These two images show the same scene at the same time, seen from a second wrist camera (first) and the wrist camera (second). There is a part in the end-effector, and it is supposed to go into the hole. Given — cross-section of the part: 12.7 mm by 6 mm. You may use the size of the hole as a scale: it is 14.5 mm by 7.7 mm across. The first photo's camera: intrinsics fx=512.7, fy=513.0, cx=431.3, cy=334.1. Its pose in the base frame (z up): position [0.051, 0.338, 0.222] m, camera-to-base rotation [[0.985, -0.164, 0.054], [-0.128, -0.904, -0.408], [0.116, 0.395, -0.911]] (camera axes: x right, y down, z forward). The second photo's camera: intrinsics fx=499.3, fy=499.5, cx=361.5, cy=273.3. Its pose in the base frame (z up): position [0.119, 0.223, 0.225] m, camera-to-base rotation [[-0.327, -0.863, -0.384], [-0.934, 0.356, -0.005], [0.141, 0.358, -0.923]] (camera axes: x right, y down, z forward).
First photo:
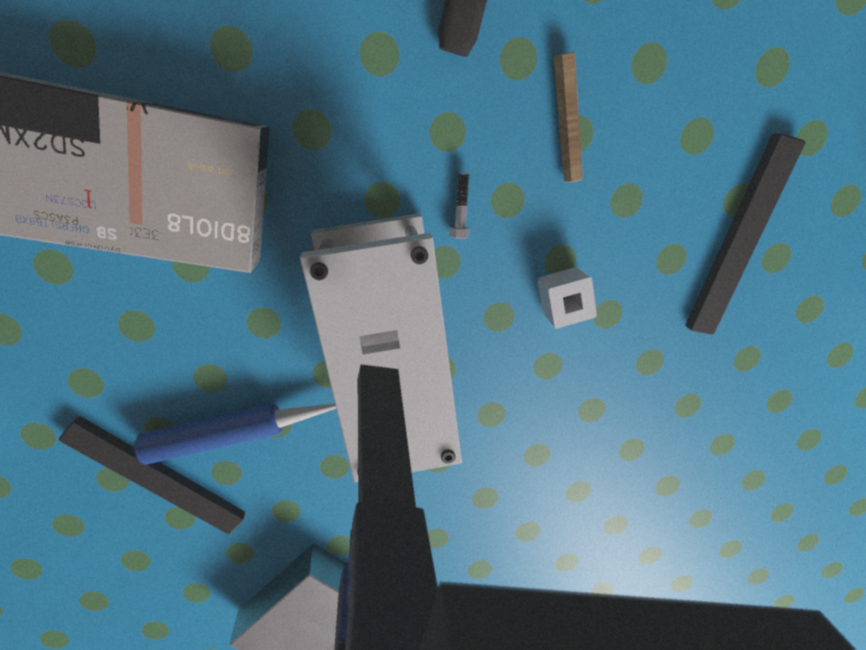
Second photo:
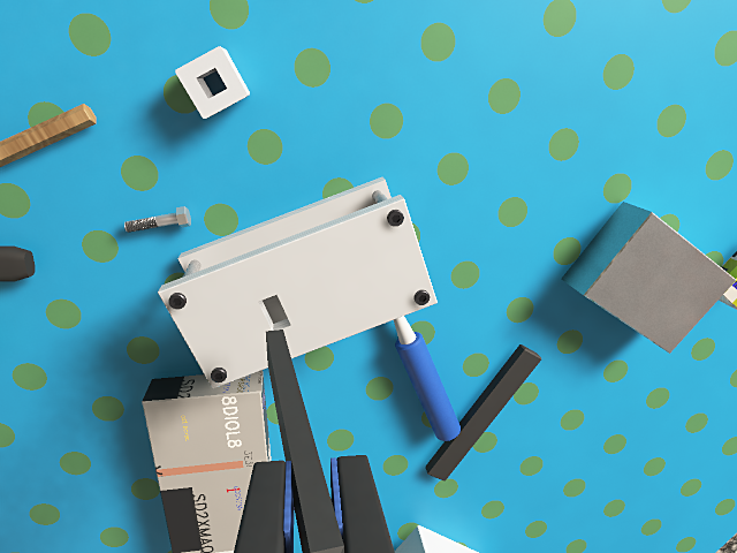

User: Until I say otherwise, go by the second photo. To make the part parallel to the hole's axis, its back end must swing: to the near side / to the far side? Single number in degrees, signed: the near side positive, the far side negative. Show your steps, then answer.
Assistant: If it were straight, the part would be seen about 29° from end-on
It's seen about 27° from end-on
Its back end leans 29 - 27 = 2° to the near side, so its tip points to the far side
=> -2
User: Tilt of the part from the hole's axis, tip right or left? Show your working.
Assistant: Tip at (275, 345)
50 mm back along its center line: (295, 432)
If it were straight, that would be at (271, 442)
The difference has a component of 23.2 px right
At about 3.96 px/mm, that's 23.2 / 3.96 = 5.9 mm
Its back end leans asin(5.9 / 50) = 7° that way, so its tip points left
=> Left
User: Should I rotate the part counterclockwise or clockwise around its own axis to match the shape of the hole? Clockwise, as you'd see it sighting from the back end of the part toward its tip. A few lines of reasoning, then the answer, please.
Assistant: Across its tip, its midline runs from (268, 346) to (281, 345)
Matched to the hole, that would run from (269, 348) to (281, 343)
So it's rolled about 20° clockwise
=> Counterclockwise
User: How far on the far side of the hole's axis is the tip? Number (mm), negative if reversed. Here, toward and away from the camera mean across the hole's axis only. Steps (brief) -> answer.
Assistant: The second photo: tip at (275, 345), hole at (274, 313)
The first photo: tip at (377, 372), hole at (379, 342)
Let g be the gap along the axis, d the offset away from the second photo's camera, and s the offset to the right in the second photo
s ≈ 0.6 mm
In the second photo it looks 11.2 mm out along the axis: 0.43 g + 0.9 d = 11.2
In the first photo it looks 9.9 mm out along the axis: 0.41 g - 0.29 d + 0.87 s = 9.9
Solving: g = 23.7 mm, d = 1.1 mm
=> +1.1
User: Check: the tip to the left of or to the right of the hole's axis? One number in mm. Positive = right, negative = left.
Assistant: +0.6
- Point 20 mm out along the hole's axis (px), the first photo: (381, 366)
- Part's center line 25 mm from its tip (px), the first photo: (381, 421)
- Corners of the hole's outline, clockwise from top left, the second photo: (258, 301), (276, 294), (291, 325), (272, 332)
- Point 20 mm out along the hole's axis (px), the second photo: (273, 338)
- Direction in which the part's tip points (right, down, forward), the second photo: [-0.26, -0.31, 0.91]
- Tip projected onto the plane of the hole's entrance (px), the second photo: (276, 316)
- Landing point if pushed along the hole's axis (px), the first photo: (376, 343)
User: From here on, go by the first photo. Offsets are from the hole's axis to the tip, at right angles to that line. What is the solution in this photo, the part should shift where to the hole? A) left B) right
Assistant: B
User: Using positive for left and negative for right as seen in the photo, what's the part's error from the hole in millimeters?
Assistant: +1.2 mm
